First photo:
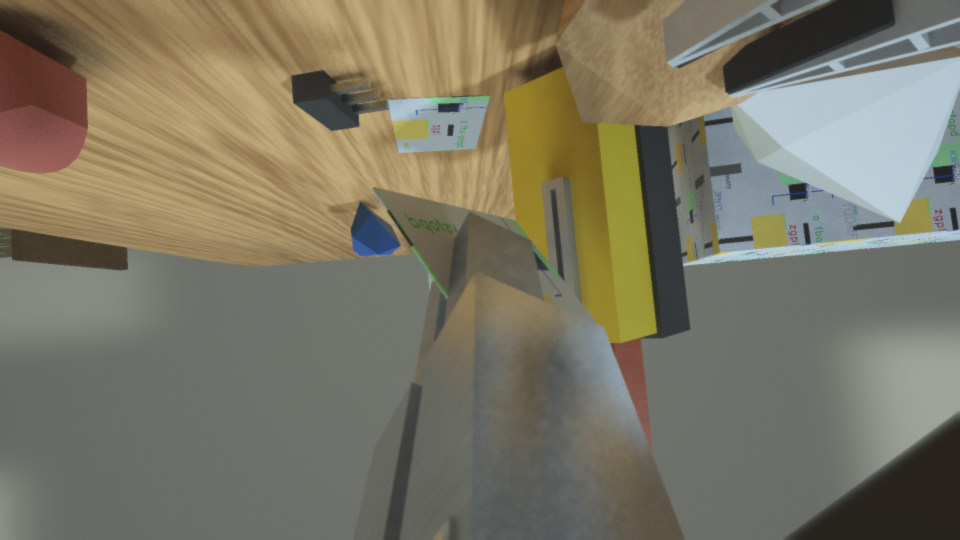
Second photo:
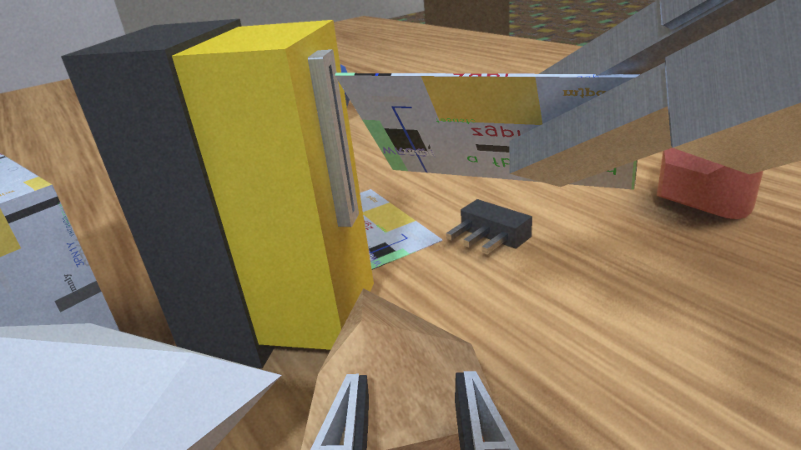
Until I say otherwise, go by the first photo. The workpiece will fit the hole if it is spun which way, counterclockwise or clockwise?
clockwise

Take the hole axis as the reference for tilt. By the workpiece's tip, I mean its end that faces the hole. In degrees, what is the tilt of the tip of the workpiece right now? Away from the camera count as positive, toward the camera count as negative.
+12°

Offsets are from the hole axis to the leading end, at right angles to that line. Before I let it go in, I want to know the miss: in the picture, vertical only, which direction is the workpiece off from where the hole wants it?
Down

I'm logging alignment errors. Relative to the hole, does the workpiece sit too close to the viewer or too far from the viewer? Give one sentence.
It sits too close to the viewer.

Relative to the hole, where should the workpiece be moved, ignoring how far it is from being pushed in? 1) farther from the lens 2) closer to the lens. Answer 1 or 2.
1

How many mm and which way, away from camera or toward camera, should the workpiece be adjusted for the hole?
4.8 mm away from the camera.

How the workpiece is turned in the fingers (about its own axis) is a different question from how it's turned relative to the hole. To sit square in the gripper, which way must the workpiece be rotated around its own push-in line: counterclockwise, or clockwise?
It must be rotated counterclockwise, by 12 degrees.

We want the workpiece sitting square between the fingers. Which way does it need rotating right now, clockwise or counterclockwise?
It needs rotating counterclockwise, by 12°.

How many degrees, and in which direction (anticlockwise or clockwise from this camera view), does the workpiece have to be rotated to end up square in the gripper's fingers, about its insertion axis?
12°, anticlockwise
